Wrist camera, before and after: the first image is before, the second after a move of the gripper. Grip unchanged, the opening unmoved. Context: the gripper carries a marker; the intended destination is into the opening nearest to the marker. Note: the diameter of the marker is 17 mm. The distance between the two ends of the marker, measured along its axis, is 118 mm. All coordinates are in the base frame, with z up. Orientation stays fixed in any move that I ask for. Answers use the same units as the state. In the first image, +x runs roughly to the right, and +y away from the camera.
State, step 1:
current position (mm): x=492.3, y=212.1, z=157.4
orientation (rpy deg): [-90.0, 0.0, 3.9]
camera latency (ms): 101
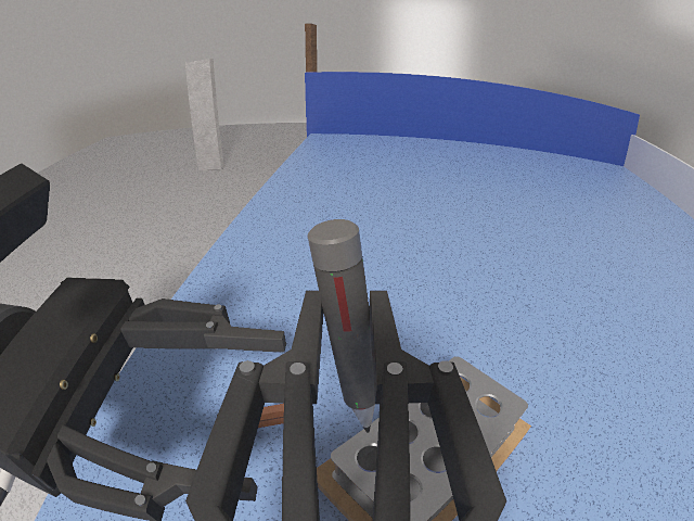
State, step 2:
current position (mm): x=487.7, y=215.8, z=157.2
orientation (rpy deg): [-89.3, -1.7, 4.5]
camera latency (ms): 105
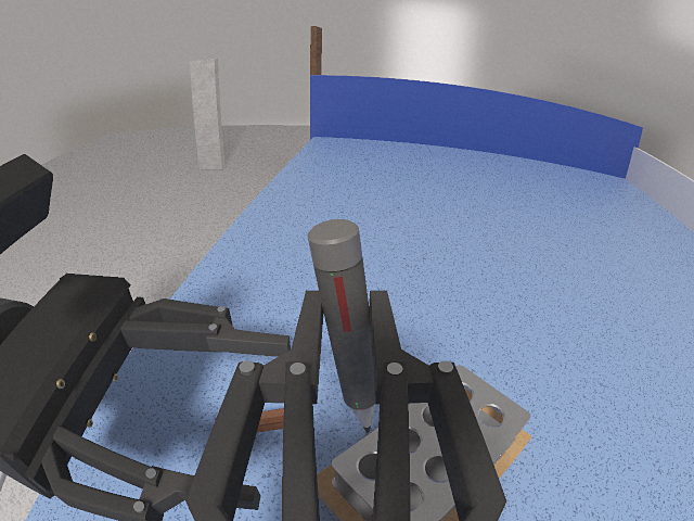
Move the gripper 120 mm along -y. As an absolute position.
x=487.7, y=95.8, z=157.2
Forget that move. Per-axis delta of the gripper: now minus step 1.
x=-4.6, y=3.7, z=-0.2
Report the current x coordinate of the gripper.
487.7 mm
